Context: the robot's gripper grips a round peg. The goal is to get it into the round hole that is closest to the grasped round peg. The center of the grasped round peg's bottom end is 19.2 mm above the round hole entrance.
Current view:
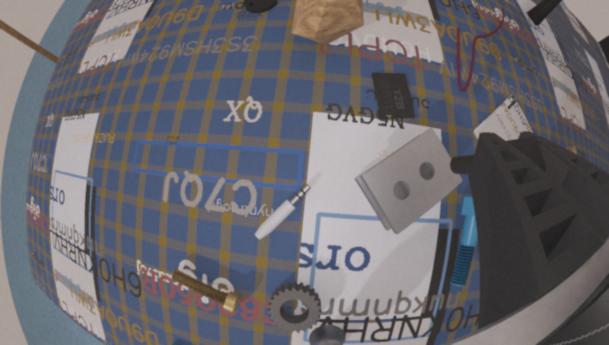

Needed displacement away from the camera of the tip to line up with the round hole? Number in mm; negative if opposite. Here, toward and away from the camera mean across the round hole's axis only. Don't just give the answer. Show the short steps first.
Tip at (455, 165), round hole at (427, 170)
Gap along the axis ≈ 19.2 mm
Pushed straight in, it lands at (435, 170)
Its miss has a component of 8.0 px away from the camera
Scale that way ≈ 1.53 px/mm
Offset = 8.0 / 1.53 = 5.2 mm
So: -5.2
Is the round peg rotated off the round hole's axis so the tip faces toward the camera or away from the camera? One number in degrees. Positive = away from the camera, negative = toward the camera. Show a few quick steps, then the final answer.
If it were straight, the round peg would be seen about 38° from end-on
It's seen about 35° from end-on
Its back end leans 38 - 35 = 3° toward the camera, so its tip points away from the camera
So: 3
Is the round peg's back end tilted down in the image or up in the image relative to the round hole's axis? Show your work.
Tip at (455, 165)
30 mm back along its center line: (499, 164)
If it were straight, that would be at (500, 153)
The difference has a component of 10.3 px down in the image
At about 2.86 px/mm, that's 10.3 / 2.86 = 3.6 mm
Its back end leans asin(3.6 / 30) = 7° that way, so its tip points up in the image
So: down
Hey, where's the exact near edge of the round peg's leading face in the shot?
(450, 166)
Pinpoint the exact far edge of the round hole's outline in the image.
(434, 169)
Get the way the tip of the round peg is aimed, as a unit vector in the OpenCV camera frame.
[0.06, -0.02, 1.00]
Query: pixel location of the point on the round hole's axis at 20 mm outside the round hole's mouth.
(447, 165)
